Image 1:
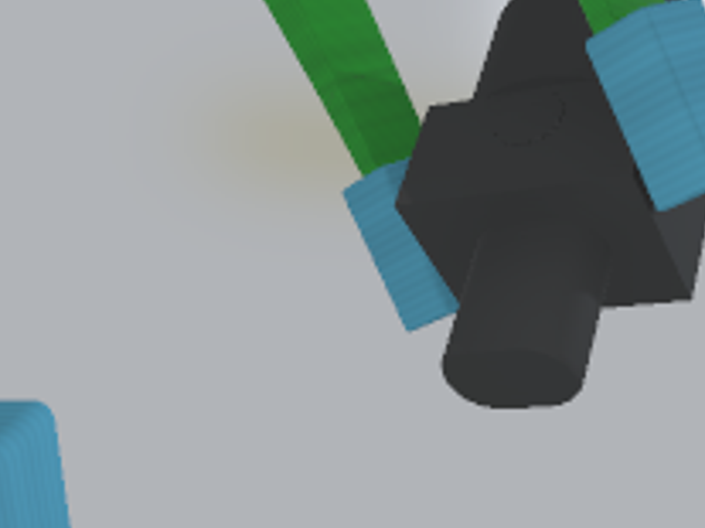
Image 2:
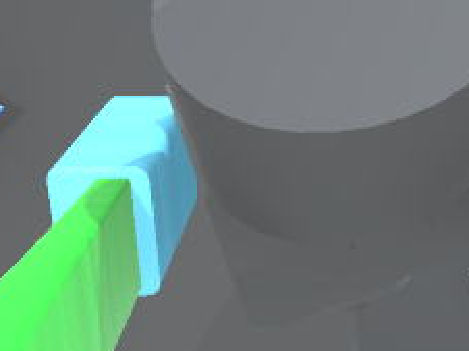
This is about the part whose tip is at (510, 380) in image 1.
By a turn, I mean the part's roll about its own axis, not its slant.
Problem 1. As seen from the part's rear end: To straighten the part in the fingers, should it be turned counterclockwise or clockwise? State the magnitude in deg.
clockwise, 22.2°

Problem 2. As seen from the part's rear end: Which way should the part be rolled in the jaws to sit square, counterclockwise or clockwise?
clockwise

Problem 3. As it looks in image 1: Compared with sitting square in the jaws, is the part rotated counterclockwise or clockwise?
clockwise
